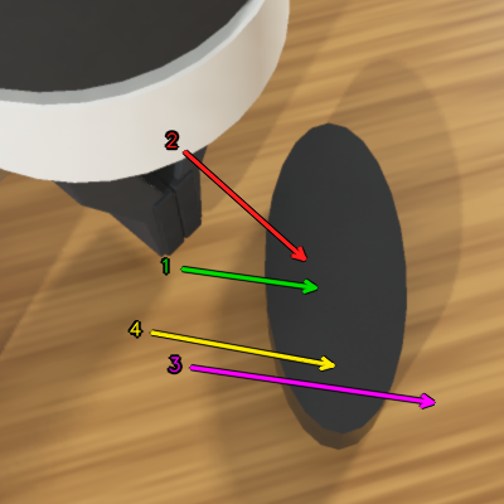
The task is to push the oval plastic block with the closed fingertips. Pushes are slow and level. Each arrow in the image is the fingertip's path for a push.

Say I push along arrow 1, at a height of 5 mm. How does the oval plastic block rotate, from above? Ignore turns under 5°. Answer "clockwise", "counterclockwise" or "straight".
straight
